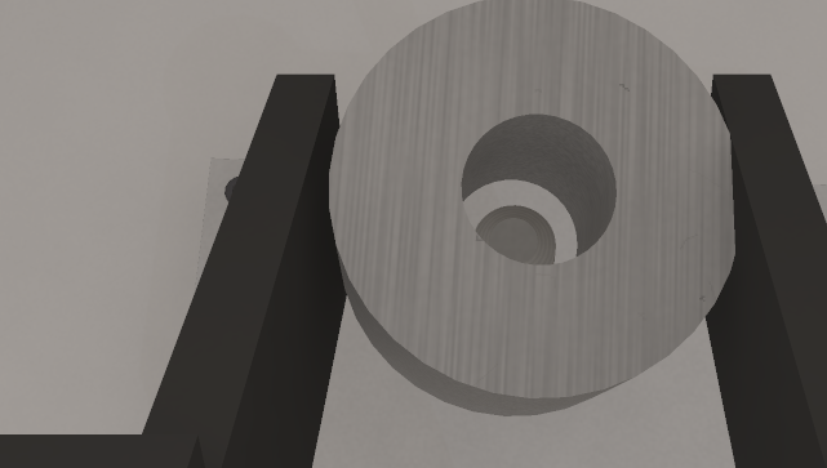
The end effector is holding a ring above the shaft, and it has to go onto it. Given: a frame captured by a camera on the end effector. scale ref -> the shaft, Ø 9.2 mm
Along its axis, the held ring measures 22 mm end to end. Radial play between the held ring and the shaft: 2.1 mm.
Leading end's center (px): (513, 242)
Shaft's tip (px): (513, 241)
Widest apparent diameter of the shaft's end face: 48 px
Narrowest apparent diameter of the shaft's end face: 46 px
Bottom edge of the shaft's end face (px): (513, 264)
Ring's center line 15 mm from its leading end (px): (530, 207)
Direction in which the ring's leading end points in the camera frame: [-0.11, 0.23, 0.97]
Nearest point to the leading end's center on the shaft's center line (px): (513, 232)
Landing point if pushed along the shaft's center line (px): (513, 250)

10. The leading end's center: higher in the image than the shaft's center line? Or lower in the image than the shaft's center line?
Lower

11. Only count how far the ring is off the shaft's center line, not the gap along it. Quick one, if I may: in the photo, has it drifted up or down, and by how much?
Down, 1.0 mm

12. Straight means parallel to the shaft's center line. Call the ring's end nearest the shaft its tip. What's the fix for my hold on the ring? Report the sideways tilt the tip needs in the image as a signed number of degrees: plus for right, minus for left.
6.5°

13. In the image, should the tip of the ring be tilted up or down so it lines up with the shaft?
down

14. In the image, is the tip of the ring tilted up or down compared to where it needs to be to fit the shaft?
up
